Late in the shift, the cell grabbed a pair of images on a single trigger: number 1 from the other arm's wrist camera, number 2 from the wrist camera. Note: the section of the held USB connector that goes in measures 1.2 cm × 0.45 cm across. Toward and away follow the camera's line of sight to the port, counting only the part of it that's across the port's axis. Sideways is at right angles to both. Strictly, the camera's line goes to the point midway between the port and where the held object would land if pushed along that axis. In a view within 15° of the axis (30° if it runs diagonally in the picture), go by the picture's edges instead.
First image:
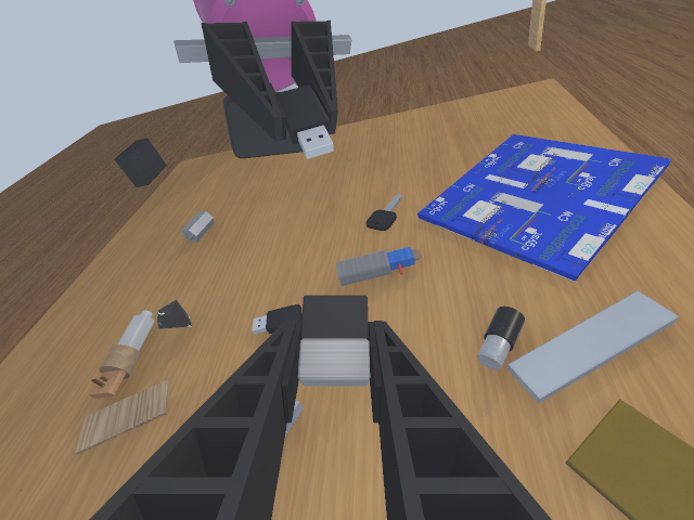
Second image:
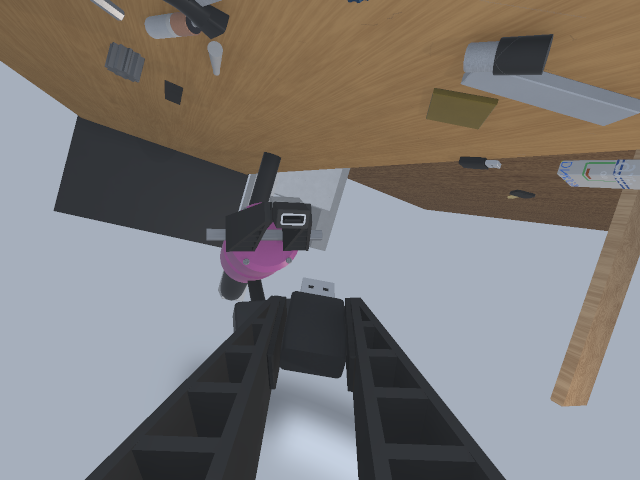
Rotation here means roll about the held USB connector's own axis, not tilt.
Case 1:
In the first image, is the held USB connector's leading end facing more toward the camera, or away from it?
Toward
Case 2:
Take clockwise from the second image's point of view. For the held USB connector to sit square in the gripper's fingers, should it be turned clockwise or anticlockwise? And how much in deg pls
Anticlockwise, 11°
